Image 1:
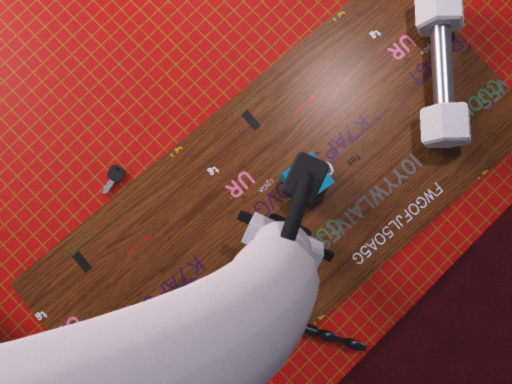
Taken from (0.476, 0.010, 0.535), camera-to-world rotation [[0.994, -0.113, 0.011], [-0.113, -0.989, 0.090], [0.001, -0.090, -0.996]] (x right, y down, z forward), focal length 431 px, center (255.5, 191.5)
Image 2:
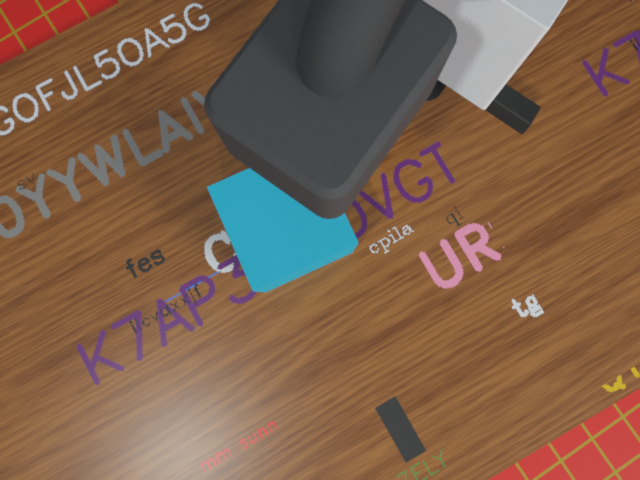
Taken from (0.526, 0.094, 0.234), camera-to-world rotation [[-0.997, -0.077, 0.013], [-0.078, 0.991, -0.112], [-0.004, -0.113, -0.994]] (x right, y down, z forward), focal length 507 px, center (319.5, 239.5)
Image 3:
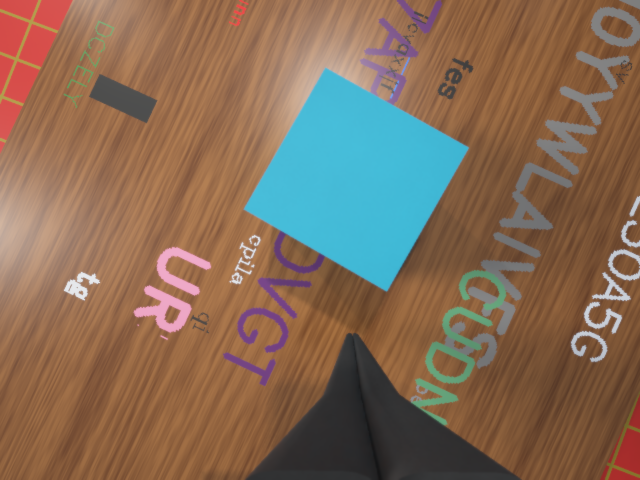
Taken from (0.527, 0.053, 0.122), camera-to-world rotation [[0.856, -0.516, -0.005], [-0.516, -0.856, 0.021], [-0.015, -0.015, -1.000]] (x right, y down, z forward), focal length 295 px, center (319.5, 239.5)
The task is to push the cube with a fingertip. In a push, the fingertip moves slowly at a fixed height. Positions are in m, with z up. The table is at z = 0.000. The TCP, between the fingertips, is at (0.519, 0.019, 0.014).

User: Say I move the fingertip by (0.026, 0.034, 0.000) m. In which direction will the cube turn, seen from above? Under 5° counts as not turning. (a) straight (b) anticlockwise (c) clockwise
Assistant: b
